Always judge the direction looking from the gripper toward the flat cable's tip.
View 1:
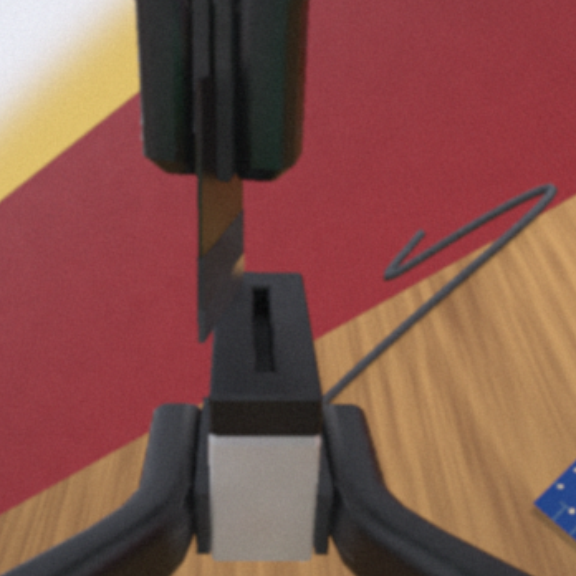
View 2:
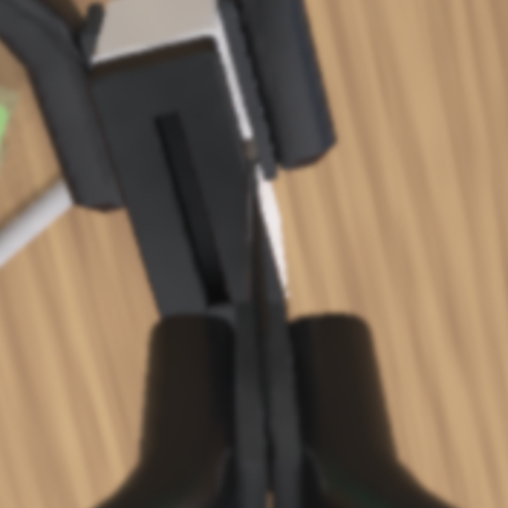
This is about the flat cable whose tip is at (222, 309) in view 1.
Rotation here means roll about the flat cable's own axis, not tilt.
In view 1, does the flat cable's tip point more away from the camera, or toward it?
away
